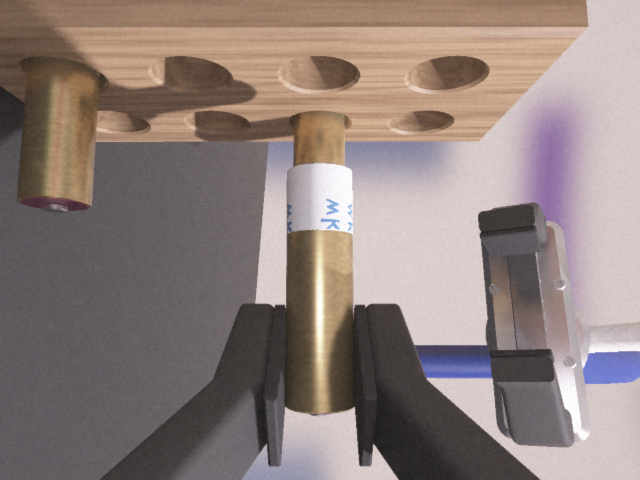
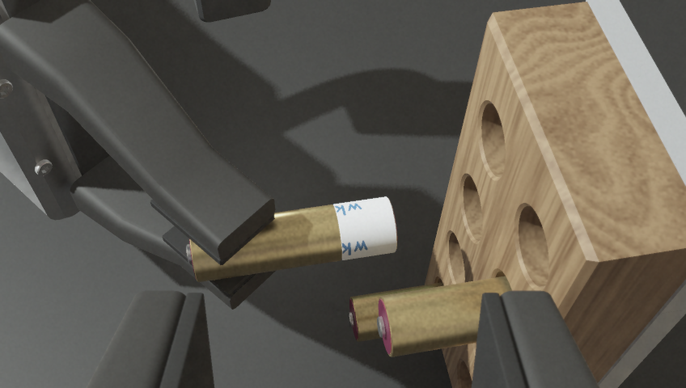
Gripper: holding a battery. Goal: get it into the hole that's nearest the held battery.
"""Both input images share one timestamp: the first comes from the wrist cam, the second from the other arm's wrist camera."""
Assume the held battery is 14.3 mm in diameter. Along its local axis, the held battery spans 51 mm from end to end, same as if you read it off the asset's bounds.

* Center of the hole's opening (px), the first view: (318, 76)
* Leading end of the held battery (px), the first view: (319, 171)
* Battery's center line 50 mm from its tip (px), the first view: (320, 407)
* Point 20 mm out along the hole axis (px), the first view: (318, 163)
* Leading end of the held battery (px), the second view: (391, 224)
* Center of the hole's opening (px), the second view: (470, 208)
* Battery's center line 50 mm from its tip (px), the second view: (192, 253)
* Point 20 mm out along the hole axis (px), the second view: (395, 219)
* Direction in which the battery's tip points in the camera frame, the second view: [0.98, -0.14, 0.12]
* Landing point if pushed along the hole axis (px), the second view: (472, 212)
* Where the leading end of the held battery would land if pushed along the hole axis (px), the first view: (319, 79)
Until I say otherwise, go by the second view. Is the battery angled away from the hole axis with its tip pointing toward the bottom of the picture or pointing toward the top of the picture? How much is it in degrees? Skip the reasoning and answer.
0°
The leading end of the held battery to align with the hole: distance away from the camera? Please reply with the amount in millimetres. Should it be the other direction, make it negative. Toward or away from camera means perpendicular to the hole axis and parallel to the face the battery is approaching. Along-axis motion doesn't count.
0.7
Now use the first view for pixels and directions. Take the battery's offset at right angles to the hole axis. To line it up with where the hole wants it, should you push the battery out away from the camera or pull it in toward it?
Pull in
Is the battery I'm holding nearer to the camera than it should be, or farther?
It's farther than it should be.
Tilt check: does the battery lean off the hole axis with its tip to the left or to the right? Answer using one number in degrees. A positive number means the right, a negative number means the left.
0
